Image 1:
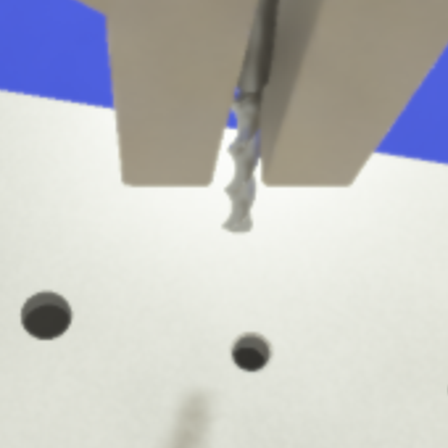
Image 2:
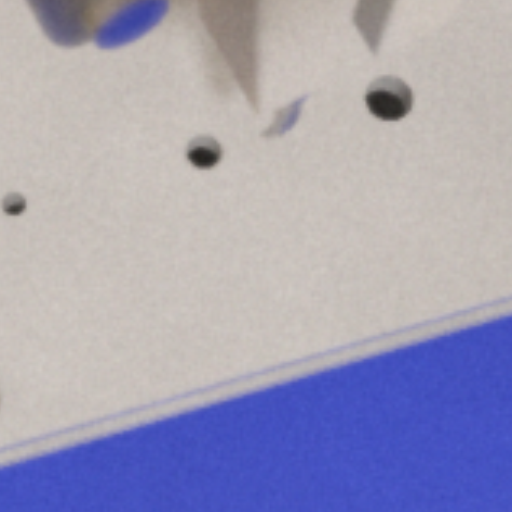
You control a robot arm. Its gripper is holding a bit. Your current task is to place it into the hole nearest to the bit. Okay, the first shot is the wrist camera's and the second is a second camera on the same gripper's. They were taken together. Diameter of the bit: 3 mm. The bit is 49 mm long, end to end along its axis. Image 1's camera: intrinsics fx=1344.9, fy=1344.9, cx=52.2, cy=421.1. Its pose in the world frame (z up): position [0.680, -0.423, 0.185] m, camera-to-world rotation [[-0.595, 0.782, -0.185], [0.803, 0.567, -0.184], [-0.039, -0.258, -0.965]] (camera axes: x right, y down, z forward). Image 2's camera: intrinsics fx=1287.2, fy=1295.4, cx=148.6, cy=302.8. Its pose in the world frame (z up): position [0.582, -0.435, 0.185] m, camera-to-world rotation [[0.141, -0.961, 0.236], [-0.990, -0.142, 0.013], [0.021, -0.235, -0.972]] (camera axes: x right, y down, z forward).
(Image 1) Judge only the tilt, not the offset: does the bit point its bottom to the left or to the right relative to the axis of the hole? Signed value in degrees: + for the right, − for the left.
+3.4

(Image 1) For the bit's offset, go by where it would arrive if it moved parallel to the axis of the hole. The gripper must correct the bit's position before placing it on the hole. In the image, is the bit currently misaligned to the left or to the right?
To the left

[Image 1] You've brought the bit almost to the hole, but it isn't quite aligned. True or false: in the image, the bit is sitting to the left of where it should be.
True

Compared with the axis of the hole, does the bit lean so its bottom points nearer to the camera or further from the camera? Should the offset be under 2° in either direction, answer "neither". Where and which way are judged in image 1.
neither

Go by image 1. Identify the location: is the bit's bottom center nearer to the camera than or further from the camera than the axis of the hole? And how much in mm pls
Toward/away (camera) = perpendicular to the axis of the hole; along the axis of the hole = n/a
5.8 mm further
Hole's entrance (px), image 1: (251, 352)
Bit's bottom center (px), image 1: (236, 226)
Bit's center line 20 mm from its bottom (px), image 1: (246, 122)
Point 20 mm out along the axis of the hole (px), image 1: (273, 287)
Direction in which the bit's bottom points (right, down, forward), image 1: [0.09, 0.29, 0.95]
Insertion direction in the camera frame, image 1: [0.04, 0.26, 0.97]
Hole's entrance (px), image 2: (204, 150)
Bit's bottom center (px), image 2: (274, 131)
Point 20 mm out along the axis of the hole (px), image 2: (216, 79)
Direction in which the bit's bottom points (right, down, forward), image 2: [-0.08, 0.23, 0.97]
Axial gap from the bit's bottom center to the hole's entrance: 18.1 mm
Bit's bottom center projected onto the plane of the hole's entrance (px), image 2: (256, 189)
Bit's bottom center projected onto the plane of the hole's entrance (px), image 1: (221, 292)
